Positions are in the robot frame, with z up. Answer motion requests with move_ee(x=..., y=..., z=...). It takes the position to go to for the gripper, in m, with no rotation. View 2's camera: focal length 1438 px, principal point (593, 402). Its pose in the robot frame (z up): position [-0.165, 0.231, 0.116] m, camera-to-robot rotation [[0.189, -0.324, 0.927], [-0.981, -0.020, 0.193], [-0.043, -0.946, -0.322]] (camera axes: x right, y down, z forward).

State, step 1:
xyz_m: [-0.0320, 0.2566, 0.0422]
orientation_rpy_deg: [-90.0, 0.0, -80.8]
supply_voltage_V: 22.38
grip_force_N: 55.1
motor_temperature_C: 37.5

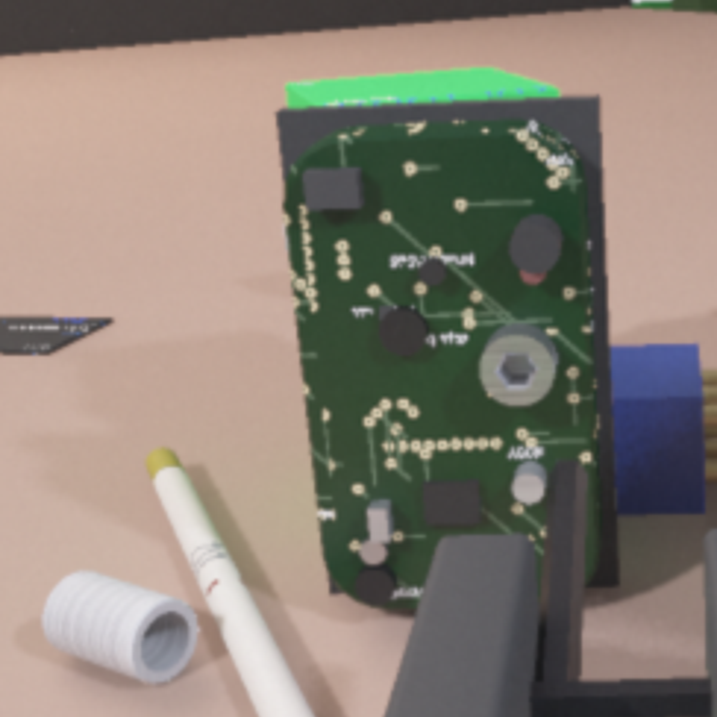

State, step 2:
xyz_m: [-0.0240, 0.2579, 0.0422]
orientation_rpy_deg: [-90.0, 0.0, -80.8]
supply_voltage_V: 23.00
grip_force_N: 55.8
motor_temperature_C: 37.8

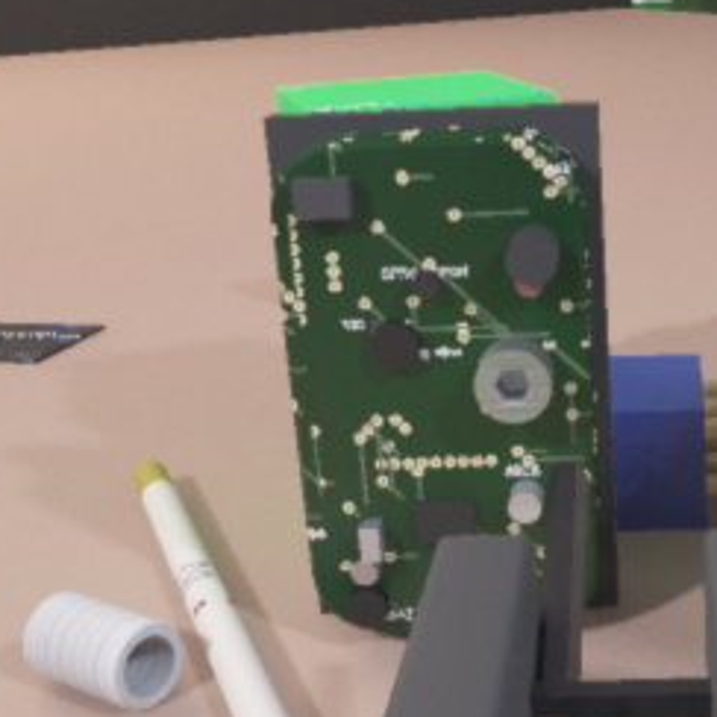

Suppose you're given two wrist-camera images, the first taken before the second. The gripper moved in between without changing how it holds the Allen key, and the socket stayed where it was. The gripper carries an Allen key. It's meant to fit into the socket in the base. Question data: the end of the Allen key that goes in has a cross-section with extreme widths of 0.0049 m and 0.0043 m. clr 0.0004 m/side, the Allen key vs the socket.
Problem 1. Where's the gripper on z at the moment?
0.0422

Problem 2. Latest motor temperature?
37.8 C

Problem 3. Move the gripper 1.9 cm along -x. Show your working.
Now at [-0.0240, 0.2579, 0.0422]
Move by [-0.0190, 0.0000, 0.0000]
x: -0.0240 - 0.0190 = -0.0430
y: 0.2579 + 0.0000 = 0.2579
z: 0.0422 + 0.0000 = 0.0422
Answer: move_ee(x=-0.0430, y=0.2579, z=0.0422)
